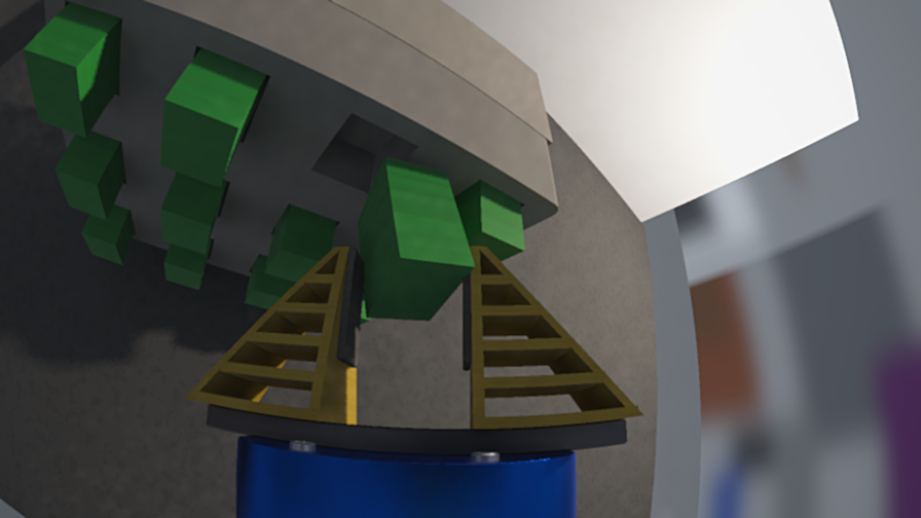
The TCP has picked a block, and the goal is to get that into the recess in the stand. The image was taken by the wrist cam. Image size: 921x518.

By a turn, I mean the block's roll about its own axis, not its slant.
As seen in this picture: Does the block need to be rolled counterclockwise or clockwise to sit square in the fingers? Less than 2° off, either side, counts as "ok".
counterclockwise
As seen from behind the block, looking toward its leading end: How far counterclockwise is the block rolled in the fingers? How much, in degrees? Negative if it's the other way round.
-28
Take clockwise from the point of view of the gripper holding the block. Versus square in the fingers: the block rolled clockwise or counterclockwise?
clockwise
